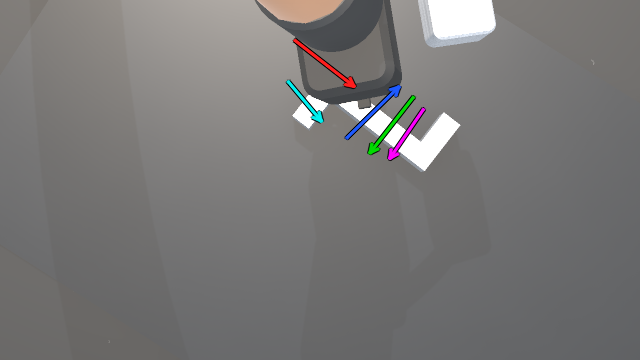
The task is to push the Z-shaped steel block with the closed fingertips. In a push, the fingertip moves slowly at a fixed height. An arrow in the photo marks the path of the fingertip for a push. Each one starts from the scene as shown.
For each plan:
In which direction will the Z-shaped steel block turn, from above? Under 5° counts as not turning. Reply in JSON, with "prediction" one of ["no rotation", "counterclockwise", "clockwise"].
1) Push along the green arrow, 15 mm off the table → {"prediction": "clockwise"}
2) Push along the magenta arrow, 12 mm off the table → {"prediction": "clockwise"}
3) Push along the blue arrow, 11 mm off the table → {"prediction": "clockwise"}
